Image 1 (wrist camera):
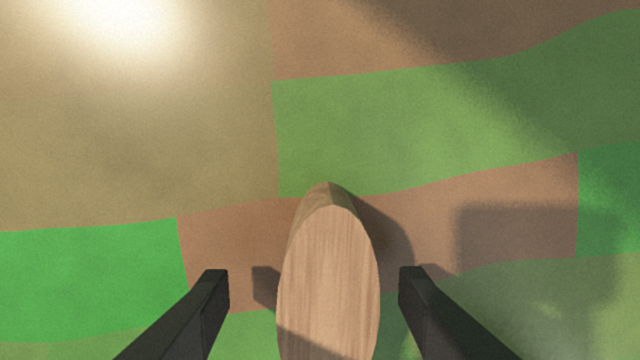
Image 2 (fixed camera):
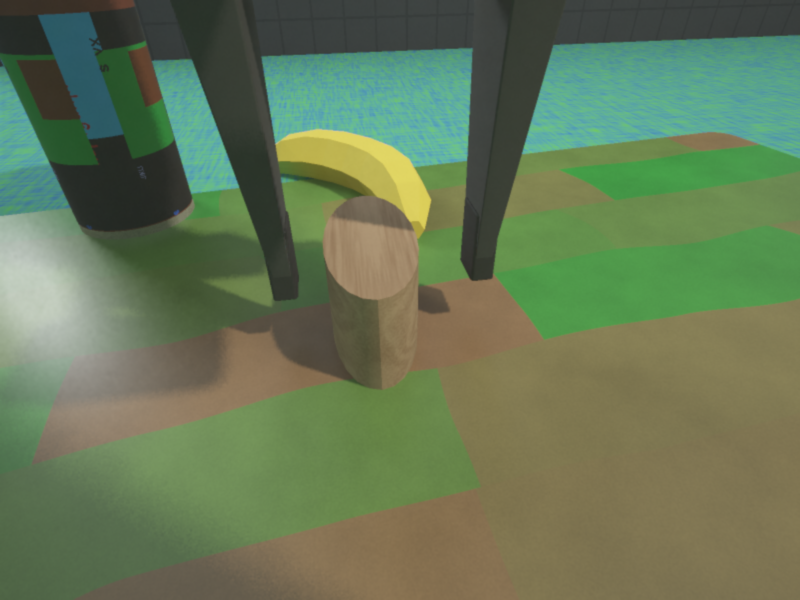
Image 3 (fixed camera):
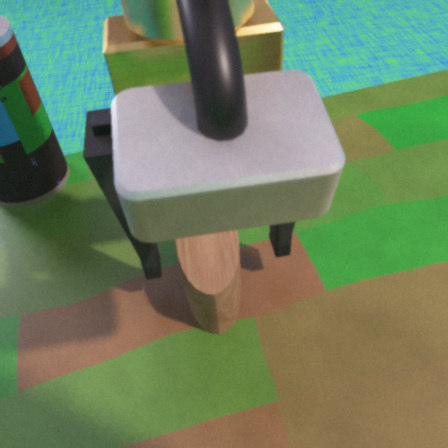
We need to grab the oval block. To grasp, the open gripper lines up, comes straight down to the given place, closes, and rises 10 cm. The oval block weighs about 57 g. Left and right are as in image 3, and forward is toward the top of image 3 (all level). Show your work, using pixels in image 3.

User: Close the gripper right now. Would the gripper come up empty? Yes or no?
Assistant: Open fingertips: [161, 266] and [272, 247]
Their height above the table: 23 mm
Way in: clear.
The fingers overlap it by 19 mm from their tips.
Width at the pads: 35 mm
Once gripped, the pads press on it head-on.
Weight: about 57 g
Center of mass: [209, 259], 1 mm horizontally from the middle of where it's gripped
The pads can hold that.
Answer: No
